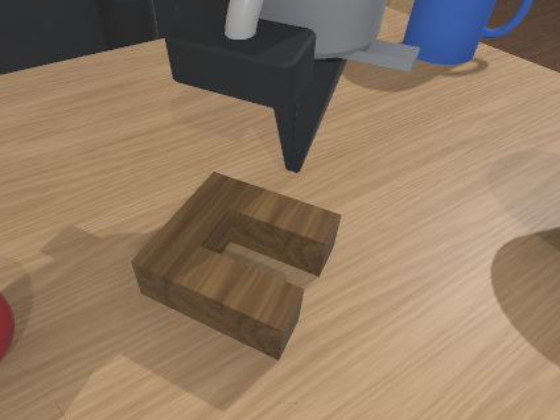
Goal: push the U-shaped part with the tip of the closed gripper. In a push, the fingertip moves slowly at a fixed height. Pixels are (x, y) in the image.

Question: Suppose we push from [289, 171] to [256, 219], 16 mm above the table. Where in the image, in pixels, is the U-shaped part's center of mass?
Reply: [234, 251]

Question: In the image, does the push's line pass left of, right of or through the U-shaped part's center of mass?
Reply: Through it

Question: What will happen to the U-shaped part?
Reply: It slides along with almost no turn.
